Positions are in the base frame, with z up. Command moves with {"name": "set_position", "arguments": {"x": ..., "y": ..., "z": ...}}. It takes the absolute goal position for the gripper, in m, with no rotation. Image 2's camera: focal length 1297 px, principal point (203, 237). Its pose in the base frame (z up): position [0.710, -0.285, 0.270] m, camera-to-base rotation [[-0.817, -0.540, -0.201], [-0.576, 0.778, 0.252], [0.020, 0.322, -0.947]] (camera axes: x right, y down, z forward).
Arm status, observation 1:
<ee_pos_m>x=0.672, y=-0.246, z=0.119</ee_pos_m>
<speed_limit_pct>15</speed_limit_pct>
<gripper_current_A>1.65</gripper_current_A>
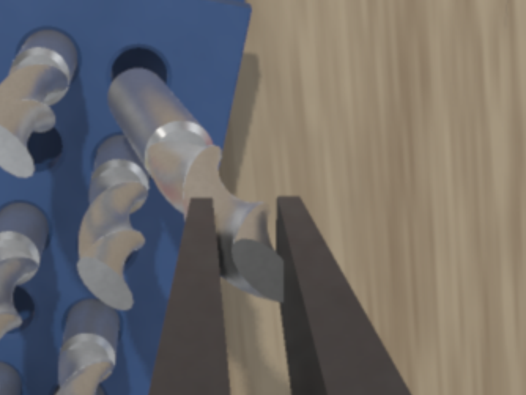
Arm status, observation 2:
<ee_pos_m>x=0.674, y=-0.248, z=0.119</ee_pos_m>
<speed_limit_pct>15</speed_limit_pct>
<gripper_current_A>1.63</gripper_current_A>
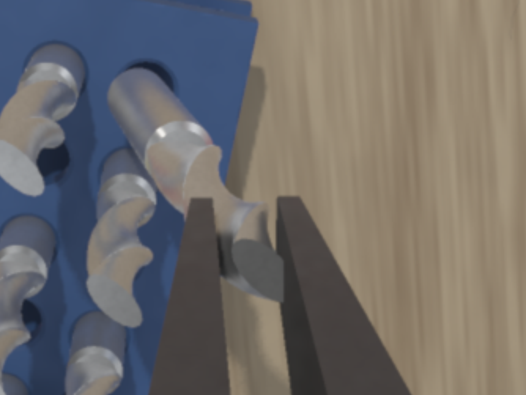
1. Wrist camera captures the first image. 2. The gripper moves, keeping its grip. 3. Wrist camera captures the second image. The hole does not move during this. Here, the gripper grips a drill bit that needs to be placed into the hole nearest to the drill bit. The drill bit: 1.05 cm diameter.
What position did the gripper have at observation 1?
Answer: x=0.672, y=-0.246, z=0.119
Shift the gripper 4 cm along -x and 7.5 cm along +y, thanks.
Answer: {"name": "set_position", "arguments": {"x": 0.634, "y": -0.173, "z": 0.119}}
